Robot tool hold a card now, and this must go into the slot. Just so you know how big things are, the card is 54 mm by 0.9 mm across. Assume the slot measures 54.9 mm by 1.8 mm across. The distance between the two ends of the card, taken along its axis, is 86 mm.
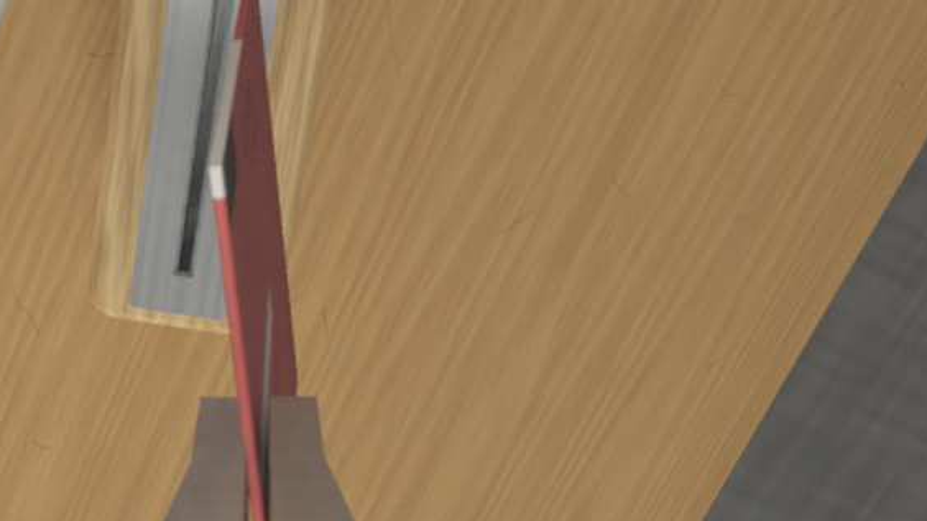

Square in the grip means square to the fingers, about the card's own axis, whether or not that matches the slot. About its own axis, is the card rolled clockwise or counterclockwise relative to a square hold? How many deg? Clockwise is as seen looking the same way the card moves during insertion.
Counterclockwise, 5°
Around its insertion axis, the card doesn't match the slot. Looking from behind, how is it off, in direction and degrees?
Counter-clockwise by 15°
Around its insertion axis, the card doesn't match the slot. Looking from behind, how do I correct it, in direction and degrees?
Clockwise by 15°
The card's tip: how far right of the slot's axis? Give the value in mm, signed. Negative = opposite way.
8
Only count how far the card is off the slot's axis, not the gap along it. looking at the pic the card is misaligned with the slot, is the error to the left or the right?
to the right
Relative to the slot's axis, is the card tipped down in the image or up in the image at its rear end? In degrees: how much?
Down, 3°
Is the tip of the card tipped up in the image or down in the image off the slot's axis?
Up
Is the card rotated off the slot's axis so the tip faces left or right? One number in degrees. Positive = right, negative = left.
1
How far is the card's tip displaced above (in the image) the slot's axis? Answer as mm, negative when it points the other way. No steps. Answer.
-10
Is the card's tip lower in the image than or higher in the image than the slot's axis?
Lower
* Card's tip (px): x=274, y=178
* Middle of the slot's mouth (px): x=212, y=77
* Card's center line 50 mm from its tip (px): x=265, y=327
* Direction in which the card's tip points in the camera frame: [0.07, -0.47, 0.88]
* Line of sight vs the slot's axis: 11°
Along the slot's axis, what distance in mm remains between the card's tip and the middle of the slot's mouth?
Hard to tell from nearly end-on: roughly 2 to 24 mm. A look from the side would help.
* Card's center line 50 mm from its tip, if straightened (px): x=277, y=304
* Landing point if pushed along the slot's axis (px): x=273, y=154
